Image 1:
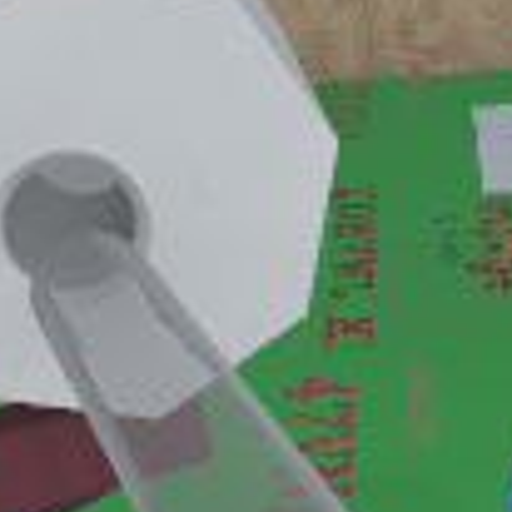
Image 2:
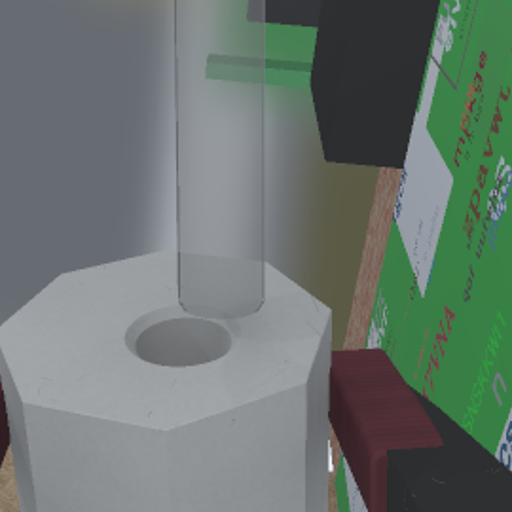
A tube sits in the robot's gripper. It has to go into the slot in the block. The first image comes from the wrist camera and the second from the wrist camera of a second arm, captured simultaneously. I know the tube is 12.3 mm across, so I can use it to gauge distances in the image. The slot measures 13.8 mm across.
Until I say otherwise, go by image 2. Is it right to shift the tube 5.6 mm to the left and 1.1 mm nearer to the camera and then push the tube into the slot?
No. Swing the tube's rear end 11° nearer to the camera, pivoting on its tip. Then make that move, and guide it straight in.
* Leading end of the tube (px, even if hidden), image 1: [90, 288]
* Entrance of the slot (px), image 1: [69, 230]
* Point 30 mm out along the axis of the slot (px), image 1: [55, 312]
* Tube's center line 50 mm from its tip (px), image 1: [198, 453]
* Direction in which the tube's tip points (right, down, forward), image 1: [-0.37, -0.16, 0.92]
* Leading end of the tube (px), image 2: [221, 306]
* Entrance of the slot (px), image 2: [183, 333]
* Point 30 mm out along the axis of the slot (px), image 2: [172, 129]
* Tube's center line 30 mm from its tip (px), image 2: [219, 94]
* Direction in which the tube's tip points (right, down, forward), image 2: [0.01, 0.99, 0.12]
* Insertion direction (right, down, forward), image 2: [0.04, 0.95, 0.31]
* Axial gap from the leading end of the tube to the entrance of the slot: 3.4 mm
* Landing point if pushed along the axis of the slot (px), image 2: [222, 327]
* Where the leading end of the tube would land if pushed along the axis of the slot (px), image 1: [91, 279]
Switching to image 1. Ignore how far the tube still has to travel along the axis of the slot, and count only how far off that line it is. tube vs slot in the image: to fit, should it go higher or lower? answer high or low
high
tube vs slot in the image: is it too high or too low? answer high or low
low
